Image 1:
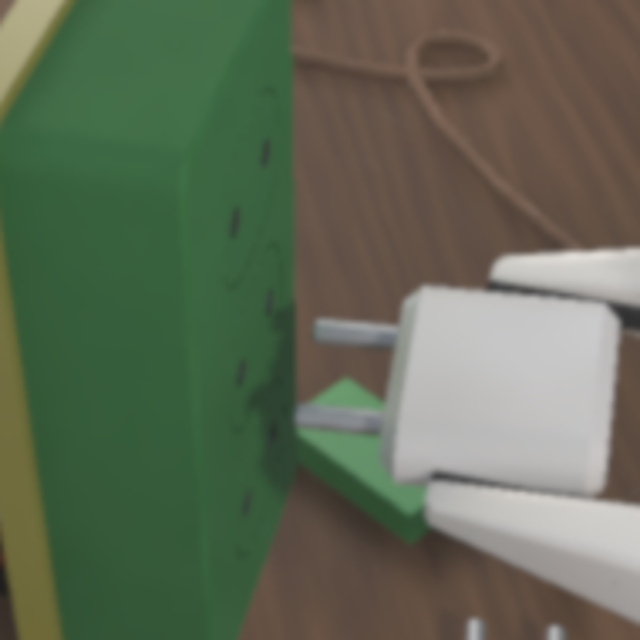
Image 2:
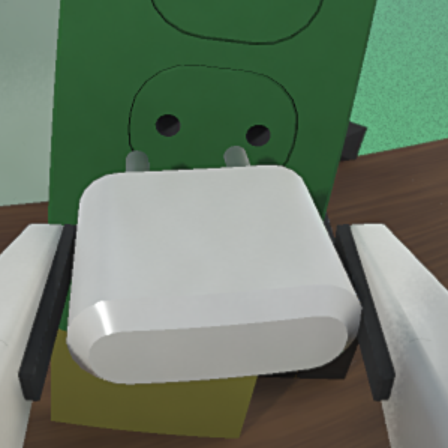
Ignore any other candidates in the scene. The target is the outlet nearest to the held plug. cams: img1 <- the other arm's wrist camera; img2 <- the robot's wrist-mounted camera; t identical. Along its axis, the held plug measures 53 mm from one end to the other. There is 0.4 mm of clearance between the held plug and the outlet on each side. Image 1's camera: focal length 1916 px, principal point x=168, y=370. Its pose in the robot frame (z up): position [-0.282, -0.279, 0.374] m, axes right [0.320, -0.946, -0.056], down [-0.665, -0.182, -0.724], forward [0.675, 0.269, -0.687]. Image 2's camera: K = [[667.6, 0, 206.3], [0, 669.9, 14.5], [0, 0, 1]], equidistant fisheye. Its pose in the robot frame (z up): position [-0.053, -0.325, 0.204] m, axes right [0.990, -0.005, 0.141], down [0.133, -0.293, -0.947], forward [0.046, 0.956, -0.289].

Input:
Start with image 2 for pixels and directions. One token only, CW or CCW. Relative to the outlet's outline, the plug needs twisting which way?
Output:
CW
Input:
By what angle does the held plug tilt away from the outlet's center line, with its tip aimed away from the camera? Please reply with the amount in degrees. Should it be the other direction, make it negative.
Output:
0.2
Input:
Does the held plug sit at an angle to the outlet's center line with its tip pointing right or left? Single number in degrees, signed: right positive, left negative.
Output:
-4.6
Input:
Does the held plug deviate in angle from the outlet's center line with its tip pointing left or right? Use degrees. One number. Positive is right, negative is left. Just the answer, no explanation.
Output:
-4.6
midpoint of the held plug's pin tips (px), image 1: x=304, y=372
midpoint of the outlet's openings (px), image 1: x=255, y=337
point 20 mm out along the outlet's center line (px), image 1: x=365, y=355
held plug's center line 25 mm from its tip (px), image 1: x=447, y=387
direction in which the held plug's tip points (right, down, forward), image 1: [-0.97, -0.10, 0.21]
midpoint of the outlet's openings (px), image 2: x=213, y=130
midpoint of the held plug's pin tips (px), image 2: x=186, y=157
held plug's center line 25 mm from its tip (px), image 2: x=198, y=231
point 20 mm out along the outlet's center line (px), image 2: x=217, y=180
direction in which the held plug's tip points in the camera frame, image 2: [-0.11, -0.29, 0.95]
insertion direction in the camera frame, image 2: [-0.03, -0.30, 0.95]
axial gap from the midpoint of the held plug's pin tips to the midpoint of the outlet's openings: 10 mm
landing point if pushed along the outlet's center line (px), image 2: x=186, y=132
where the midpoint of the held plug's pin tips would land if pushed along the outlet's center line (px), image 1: x=247, y=362
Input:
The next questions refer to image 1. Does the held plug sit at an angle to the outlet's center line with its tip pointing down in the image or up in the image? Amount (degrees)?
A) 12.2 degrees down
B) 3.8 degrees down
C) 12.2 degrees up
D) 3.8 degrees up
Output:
B
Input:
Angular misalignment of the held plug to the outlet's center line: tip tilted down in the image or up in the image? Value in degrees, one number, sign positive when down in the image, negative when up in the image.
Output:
3.8
